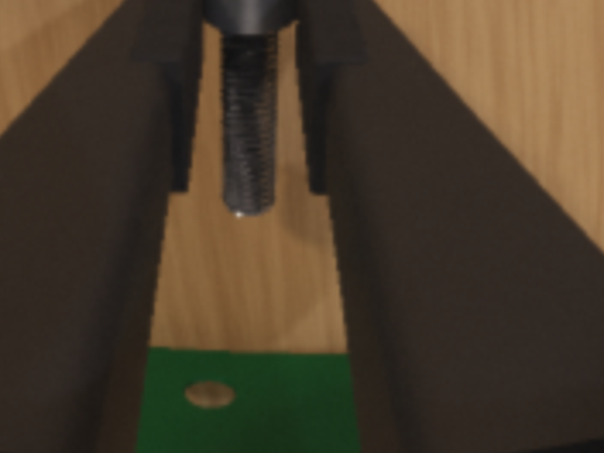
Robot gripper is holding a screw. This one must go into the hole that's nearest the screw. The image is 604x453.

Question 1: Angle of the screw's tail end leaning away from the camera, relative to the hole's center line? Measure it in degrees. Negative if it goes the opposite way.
-9
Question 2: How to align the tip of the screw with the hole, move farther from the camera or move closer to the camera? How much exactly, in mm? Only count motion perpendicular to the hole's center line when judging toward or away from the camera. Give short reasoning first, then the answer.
Leading end at [248, 202], hole at [210, 390]
Gap along the axis ≈ 45.2 mm
Pushed straight in, it lands at [238, 384]
Its miss has a component of 7.2 px farther from the camera
Scale that way ≈ 3.01 px/mm
Offset = 7.2 / 3.01 = 2.4 mm
Answer: 2.4 mm closer
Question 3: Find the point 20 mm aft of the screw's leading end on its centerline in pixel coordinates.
[249, 110]
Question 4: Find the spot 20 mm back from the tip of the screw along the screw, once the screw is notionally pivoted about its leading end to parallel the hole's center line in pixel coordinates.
[254, 103]
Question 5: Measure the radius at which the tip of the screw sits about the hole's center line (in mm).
6.1
